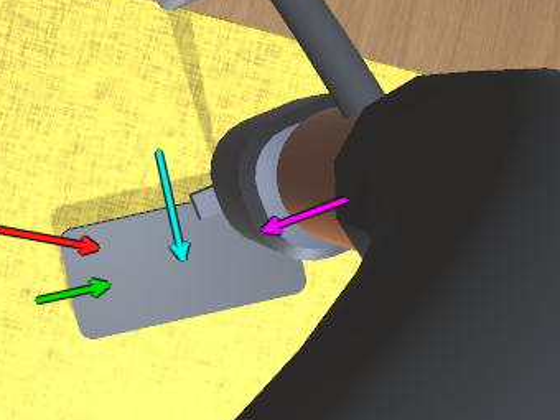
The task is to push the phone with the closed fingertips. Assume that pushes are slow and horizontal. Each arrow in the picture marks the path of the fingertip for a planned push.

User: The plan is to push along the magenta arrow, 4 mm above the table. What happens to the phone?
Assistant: It slides along with almost no turn.
